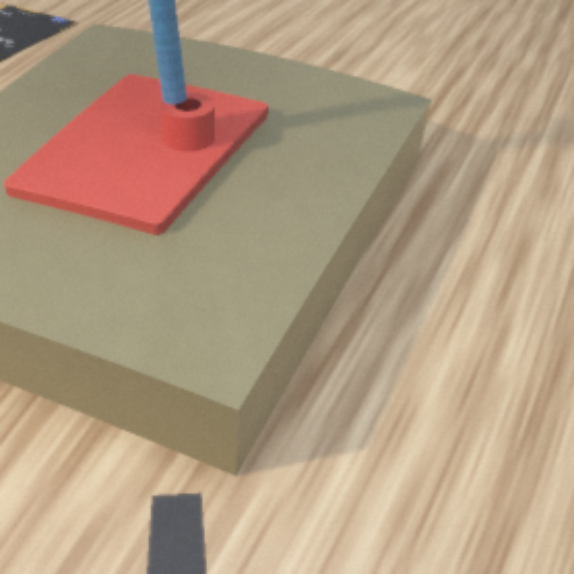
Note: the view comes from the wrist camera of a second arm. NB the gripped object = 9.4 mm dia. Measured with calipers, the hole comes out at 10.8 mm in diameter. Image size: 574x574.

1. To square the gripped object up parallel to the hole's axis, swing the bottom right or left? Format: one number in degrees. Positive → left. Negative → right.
+4
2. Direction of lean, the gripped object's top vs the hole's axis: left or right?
left
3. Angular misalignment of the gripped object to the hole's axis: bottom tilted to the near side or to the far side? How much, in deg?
far side, 1°
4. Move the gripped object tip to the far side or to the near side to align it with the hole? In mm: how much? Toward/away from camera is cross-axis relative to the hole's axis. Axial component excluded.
near side, 2 mm
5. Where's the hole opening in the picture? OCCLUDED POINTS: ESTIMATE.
[187, 104]
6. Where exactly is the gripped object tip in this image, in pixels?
[174, 98]
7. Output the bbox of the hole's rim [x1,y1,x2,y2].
[174, 98, 201, 111]
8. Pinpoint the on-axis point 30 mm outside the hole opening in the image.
[185, 38]
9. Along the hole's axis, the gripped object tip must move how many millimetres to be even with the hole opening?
2 mm
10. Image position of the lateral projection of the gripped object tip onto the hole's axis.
[187, 100]
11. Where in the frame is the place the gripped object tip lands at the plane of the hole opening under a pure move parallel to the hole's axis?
[175, 102]
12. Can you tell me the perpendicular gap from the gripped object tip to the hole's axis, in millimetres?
6 mm
